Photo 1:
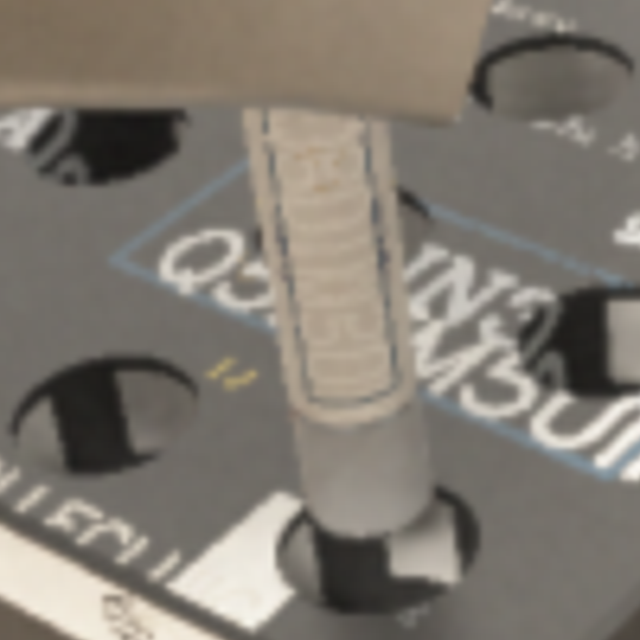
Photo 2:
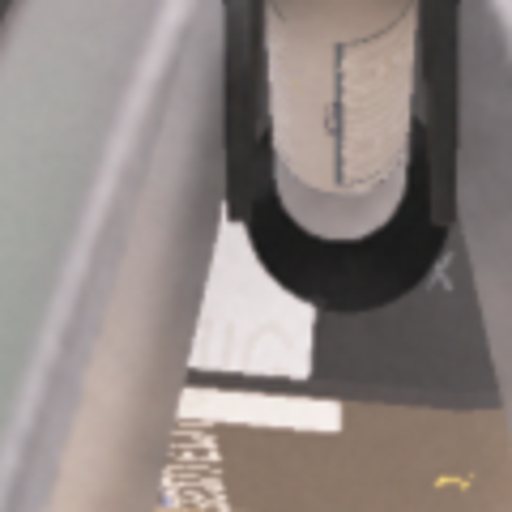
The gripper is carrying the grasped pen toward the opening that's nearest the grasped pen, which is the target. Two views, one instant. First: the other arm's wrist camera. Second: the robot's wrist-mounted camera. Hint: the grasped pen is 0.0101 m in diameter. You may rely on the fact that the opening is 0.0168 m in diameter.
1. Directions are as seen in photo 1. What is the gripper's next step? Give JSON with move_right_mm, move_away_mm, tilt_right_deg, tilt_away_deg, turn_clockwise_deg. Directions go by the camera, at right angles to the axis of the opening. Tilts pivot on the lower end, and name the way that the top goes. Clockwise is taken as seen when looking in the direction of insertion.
{"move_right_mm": -0.1, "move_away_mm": -0.8, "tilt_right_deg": 0, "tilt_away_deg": 0, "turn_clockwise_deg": 0}
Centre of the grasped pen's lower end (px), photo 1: (371, 503)
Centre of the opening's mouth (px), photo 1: (377, 543)
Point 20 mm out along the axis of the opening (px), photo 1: (347, 347)
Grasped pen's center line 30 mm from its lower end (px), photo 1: (325, 193)
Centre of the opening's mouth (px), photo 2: (347, 198)
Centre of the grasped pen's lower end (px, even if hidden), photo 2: (340, 174)
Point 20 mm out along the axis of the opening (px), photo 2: (347, 112)
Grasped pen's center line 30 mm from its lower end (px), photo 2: (341, 34)
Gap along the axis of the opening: 3.6 mm
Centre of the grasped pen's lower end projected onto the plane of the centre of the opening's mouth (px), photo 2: (340, 189)
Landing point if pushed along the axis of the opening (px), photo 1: (376, 537)

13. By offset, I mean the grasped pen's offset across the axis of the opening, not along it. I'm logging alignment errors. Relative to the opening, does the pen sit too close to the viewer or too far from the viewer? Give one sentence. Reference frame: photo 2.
It sits too far from the viewer.

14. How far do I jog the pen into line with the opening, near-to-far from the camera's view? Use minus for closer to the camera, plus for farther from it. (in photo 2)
-0.7 mm
